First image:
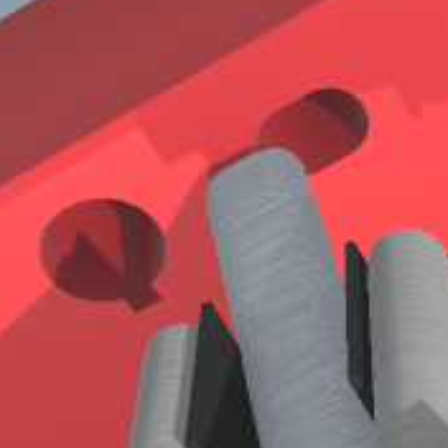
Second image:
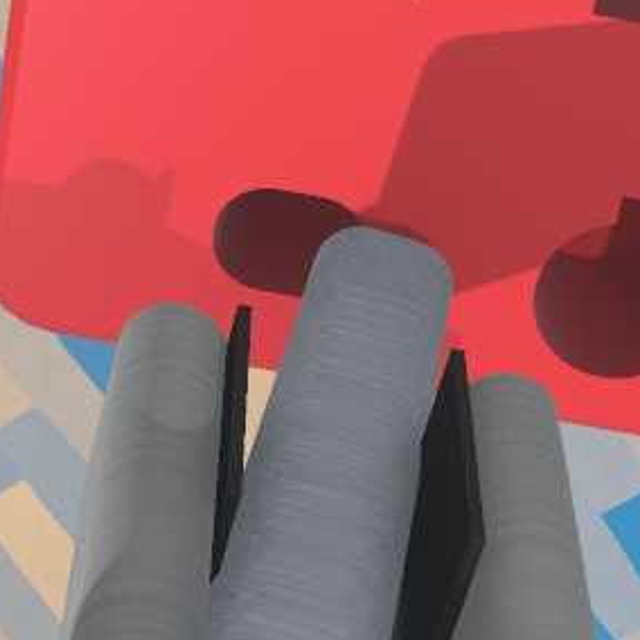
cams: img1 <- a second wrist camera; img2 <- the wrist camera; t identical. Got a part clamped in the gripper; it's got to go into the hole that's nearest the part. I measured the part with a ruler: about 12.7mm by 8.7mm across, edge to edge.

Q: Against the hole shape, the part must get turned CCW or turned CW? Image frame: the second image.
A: CCW

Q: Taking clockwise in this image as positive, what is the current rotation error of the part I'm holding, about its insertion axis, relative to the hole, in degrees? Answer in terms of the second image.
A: +3.9°

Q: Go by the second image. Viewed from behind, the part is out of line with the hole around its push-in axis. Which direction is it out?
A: Clockwise

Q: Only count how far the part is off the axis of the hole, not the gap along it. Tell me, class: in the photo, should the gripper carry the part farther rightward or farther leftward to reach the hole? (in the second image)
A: It should carry it farther leftward.

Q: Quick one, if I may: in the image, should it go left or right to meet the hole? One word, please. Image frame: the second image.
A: left

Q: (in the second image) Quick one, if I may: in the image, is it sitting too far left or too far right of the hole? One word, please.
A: right

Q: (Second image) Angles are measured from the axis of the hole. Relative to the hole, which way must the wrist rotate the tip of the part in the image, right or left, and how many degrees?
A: Left, 5.1 degrees

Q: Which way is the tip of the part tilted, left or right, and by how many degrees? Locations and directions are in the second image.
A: Right, 5.1 degrees
